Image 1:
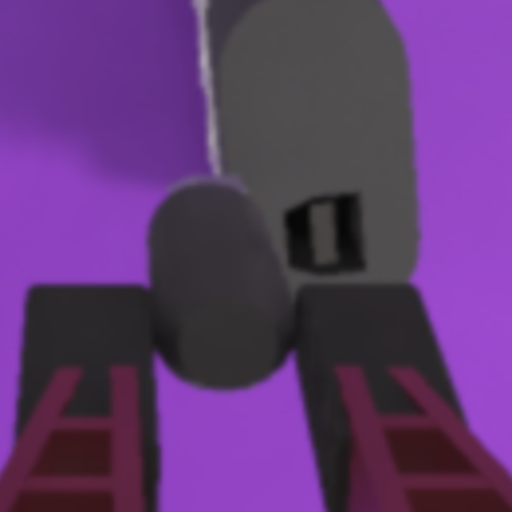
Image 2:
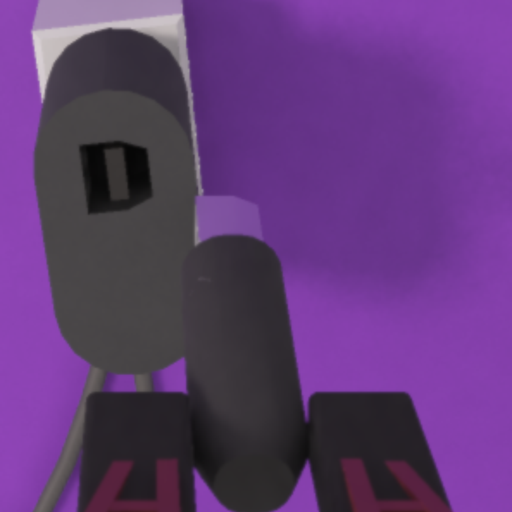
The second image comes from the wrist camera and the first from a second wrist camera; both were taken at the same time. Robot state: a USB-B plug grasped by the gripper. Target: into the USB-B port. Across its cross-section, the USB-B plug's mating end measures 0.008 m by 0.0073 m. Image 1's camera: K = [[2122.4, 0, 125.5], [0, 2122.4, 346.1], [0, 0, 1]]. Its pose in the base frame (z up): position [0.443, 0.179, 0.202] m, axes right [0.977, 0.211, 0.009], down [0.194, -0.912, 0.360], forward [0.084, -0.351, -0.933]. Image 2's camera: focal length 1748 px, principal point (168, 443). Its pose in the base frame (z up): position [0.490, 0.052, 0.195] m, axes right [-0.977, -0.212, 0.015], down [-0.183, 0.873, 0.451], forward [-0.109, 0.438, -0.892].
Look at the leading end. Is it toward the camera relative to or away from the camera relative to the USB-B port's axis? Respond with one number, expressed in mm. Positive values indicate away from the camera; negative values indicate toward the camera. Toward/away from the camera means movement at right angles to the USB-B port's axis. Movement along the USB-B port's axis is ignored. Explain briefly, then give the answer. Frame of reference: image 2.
Image 2: leading end at (225, 225), USB-B port at (116, 176)
Image 1: leading end at (202, 213), USB-B port at (324, 236)
Let g be the gap along the axis, d the offset away from image 2's camera, and s the offset to the right in image 2
s ≈ 12.6 mm
In image 2 it looks 5.2 mm out along the axis: 0.31 g + 0.95 d - 0.09 s = 5.2
In image 1 it looks -5.7 mm out along the axis: 0.33 g - 0.91 d - 0.25 s = -5.7
Solving: g = 5.6 mm, d = 4.8 mm
=> +4.8
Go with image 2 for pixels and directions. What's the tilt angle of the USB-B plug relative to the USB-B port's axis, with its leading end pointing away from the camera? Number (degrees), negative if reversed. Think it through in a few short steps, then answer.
Leading end at (225, 225)
50 mm back along its center line: (251, 465)
If it were straight, that would be at (249, 409)
The difference has a component of 57.4 px away from the camera
At about 9.57 px/mm, that's 57.4 / 9.57 = 6.0 mm
Its rear end leans asin(6.0 / 50) = 7° that way, so its leading end points toward the camera
=> -7
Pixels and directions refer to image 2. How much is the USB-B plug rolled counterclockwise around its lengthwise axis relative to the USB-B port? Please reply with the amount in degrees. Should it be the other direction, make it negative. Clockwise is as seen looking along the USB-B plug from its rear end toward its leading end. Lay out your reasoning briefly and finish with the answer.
Across its leading end, its midline runs from (194, 225) to (256, 225)
Matched to the USB-B port, that would run from (194, 229) to (256, 222)
So it's rolled about 7° clockwise
=> -7
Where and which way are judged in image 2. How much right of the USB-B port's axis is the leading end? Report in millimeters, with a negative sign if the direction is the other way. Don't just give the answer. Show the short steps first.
Leading end at (225, 225), USB-B port at (116, 176)
Gap along the axis ≈ 5.7 mm
Pushed straight in, it lands at (223, 209)
Its miss has a component of 105.1 px right
Scale that way ≈ 8.34 px/mm
Offset = 105.1 / 8.34 = 12.6 mm
=> +12.6
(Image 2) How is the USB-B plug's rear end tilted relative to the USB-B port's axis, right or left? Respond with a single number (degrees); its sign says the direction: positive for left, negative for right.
0
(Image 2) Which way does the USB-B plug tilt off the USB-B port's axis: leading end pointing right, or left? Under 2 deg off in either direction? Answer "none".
none
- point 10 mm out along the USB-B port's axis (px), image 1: (334, 267)
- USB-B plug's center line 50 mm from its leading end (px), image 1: (226, 334)
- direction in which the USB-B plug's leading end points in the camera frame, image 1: [0.00, -0.25, 0.97]
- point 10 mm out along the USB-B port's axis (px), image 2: (115, 203)
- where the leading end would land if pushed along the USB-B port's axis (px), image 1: (200, 197)
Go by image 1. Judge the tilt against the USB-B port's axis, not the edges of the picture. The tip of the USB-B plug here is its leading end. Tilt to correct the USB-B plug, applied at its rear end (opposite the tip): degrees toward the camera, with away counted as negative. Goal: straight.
-7°
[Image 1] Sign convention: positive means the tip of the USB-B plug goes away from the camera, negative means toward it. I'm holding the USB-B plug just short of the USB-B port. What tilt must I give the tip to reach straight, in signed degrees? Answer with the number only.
-7
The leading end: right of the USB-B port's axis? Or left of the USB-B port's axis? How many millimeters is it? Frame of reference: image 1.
left, 11.5 mm
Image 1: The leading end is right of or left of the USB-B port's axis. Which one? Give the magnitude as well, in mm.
left, 11.5 mm
